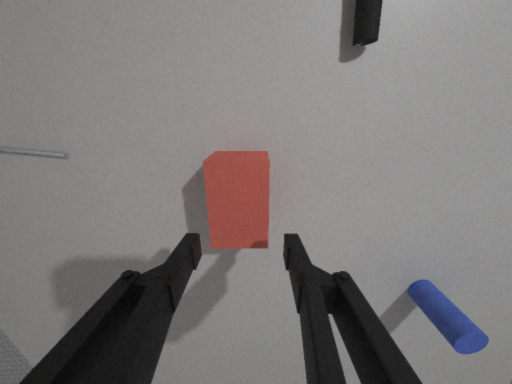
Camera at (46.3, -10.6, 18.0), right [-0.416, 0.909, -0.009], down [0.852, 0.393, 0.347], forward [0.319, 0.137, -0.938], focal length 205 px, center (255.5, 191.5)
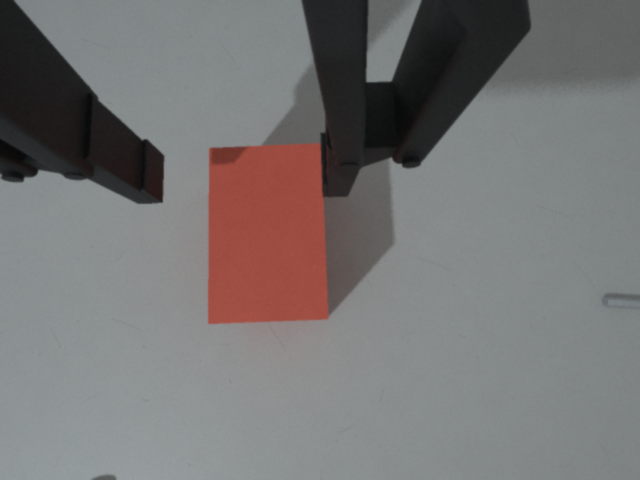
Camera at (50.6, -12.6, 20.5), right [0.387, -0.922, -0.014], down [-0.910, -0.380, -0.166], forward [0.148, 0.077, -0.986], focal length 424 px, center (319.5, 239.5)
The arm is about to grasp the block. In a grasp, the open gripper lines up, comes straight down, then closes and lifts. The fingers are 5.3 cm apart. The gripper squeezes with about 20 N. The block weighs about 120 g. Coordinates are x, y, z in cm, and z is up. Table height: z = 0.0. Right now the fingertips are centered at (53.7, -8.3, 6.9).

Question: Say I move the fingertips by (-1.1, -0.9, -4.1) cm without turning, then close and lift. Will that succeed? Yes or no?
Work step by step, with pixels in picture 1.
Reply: Open fingertips: (208, 199) and (274, 199)
Their height above the table: 2.8 cm
Way in: clear.
The fingers overlap it by 1.6 cm from their tips.
Width at the pads: 4.4 cm
Once gripped, the pads press on it head-on.
Weight: about 120 g
Center of mass: (240, 197), 0.1 cm horizontally from the middle of where it's gripped
The pads can hold that.
Answer: Yes

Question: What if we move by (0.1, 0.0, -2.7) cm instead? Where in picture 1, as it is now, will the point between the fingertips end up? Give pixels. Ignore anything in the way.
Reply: (244, 224)

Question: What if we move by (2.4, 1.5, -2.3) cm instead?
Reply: (249, 257)
